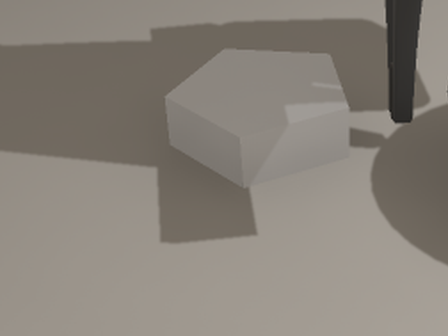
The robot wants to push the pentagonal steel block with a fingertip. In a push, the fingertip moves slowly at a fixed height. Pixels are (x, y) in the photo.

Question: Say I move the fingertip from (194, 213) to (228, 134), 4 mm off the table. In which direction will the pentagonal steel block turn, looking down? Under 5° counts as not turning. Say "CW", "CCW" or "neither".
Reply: CW
